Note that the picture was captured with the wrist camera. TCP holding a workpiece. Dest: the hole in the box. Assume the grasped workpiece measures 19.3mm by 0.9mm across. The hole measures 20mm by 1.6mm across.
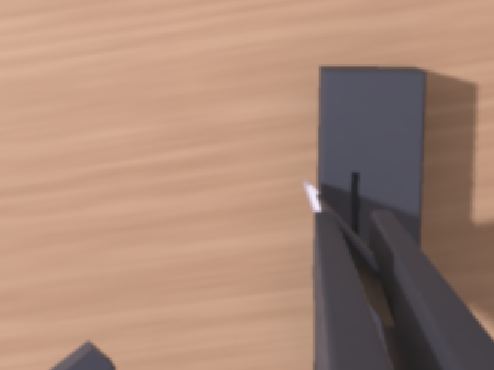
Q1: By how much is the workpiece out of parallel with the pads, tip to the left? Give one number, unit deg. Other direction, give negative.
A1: 10
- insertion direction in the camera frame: [0.06, -0.11, 0.99]
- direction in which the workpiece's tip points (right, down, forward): [-0.18, -0.20, 0.96]
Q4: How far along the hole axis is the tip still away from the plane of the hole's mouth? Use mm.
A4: Unclear when looking along the axis: probably 0 to 5 mm. A look from the side would settle it.
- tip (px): (317, 217)
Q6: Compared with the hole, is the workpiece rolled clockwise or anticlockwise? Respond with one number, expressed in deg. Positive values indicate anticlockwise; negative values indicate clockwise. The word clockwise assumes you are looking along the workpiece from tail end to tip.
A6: 21
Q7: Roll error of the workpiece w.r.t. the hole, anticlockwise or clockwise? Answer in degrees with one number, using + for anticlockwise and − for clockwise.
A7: 21
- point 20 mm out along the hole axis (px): (363, 237)
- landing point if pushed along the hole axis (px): (317, 215)
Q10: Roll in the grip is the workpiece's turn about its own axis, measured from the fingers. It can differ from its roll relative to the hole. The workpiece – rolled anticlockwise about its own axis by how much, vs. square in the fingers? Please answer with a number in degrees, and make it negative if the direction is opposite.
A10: 20
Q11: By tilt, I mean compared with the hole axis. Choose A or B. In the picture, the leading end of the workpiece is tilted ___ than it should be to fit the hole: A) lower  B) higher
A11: B
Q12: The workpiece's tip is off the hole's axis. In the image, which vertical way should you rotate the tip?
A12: Down
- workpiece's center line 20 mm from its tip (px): (344, 249)
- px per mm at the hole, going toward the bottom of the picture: 4.2
